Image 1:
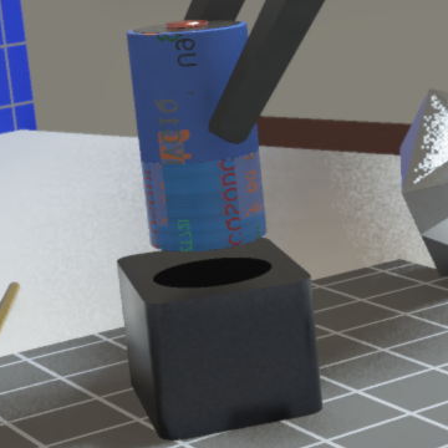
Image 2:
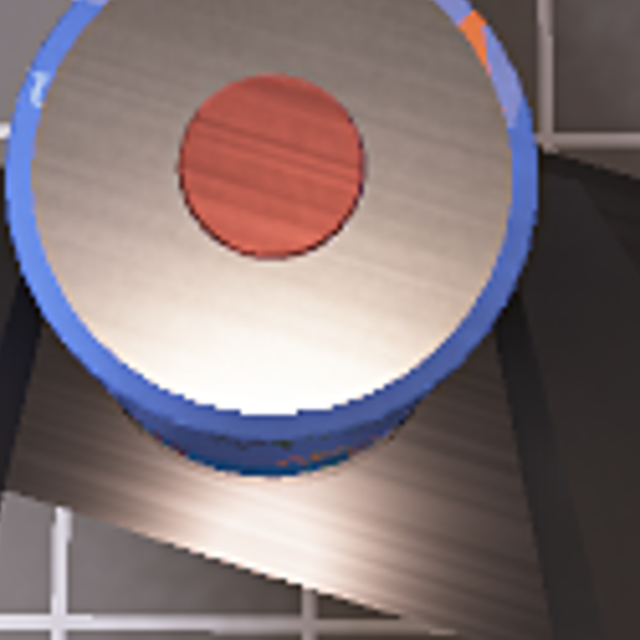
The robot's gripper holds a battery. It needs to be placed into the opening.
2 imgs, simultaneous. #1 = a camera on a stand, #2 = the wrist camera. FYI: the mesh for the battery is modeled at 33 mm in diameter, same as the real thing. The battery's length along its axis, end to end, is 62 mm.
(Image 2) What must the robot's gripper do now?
It's lined up and straight, so slide it straight in.
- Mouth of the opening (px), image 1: [212, 272]
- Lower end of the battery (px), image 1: [209, 238]
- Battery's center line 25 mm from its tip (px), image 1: [200, 152]
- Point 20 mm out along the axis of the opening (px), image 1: [205, 204]
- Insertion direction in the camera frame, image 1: [0.06, 0.98, 0.20]
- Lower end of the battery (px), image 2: [268, 294]
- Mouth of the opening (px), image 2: [269, 309]
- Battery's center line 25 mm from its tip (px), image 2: [269, 254]
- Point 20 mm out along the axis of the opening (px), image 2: [269, 281]
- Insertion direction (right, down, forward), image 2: [0.00, 0.24, 0.97]
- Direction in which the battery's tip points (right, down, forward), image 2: [0.00, 0.23, 0.97]
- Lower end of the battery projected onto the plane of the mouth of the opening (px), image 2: [268, 308]
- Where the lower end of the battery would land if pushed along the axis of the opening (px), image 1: [212, 272]
